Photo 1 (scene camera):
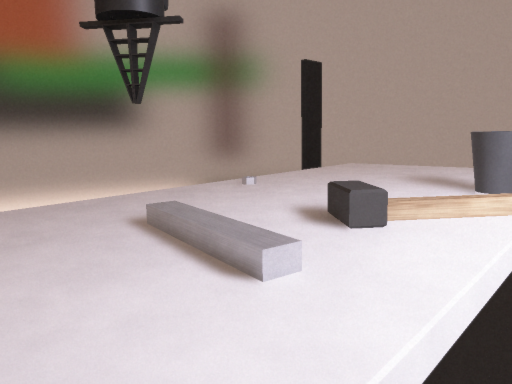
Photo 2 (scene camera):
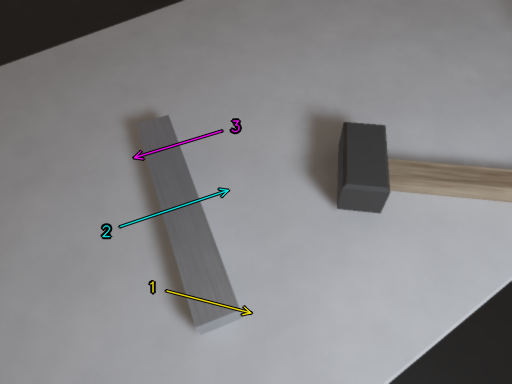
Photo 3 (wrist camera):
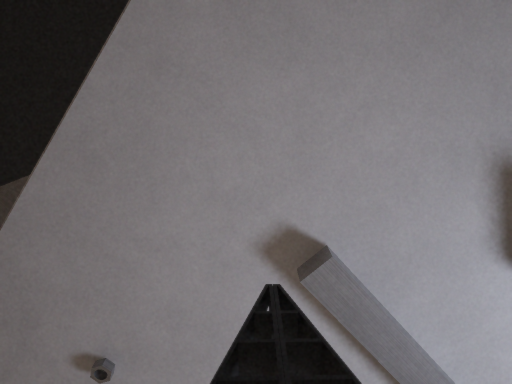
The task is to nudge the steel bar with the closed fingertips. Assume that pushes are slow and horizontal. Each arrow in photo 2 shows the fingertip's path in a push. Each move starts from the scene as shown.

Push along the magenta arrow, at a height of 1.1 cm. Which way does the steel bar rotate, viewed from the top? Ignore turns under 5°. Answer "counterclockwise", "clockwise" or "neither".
counterclockwise

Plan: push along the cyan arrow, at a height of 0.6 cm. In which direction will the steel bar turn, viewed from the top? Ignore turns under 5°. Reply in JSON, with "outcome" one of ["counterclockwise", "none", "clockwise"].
{"outcome": "clockwise"}
